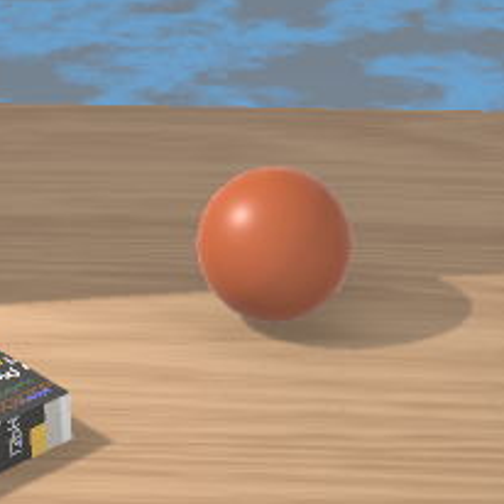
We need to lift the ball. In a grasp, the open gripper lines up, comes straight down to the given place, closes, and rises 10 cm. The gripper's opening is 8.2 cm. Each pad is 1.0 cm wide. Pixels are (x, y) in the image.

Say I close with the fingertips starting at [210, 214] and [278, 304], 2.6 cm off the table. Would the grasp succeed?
Yes
